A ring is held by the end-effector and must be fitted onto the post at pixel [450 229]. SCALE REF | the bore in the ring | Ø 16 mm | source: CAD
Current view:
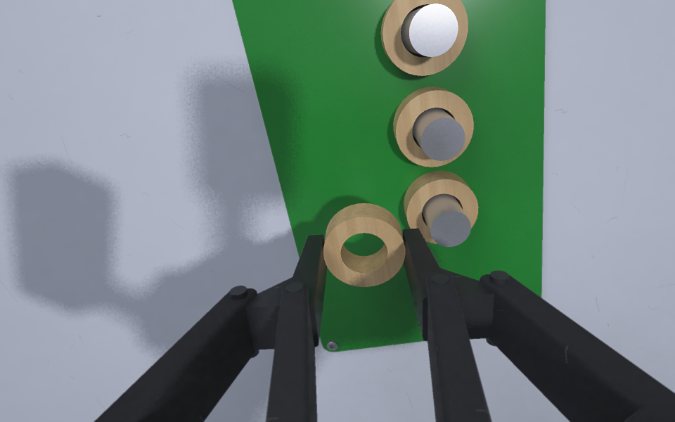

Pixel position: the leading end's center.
(363, 237)

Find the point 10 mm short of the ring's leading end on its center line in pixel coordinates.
(364, 252)

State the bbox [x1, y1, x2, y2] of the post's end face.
[430, 211, 470, 246]

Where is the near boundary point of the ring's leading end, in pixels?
(352, 204)

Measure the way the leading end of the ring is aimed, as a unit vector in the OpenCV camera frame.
[0.04, -0.44, 0.90]

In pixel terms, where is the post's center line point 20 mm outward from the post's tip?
(464, 257)

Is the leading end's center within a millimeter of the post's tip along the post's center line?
Yes

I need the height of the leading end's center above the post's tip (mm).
0.7 mm

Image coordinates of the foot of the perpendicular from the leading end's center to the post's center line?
(451, 230)

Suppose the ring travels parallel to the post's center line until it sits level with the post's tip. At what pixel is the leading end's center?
(363, 236)

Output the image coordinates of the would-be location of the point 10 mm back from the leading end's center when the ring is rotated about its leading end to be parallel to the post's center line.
(364, 251)
